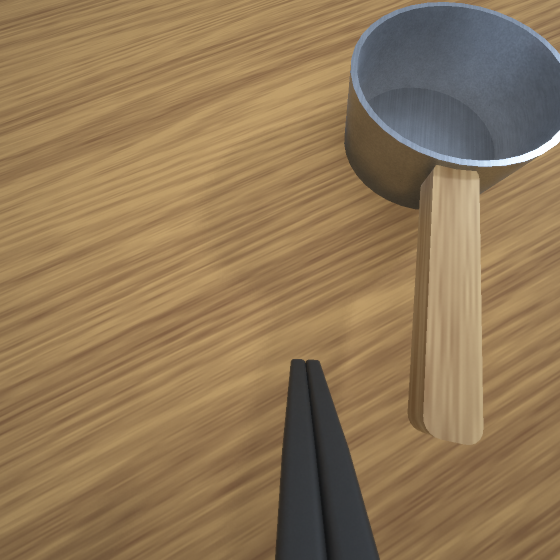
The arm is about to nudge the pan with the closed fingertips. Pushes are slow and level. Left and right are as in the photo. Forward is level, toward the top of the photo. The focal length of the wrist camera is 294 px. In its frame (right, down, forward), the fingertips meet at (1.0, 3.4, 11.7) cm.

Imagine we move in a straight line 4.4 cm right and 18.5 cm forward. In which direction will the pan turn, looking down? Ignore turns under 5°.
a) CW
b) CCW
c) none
a

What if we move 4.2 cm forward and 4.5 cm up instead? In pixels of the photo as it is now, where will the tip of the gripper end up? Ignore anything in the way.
(313, 211)

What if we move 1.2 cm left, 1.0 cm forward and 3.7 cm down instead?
(276, 347)
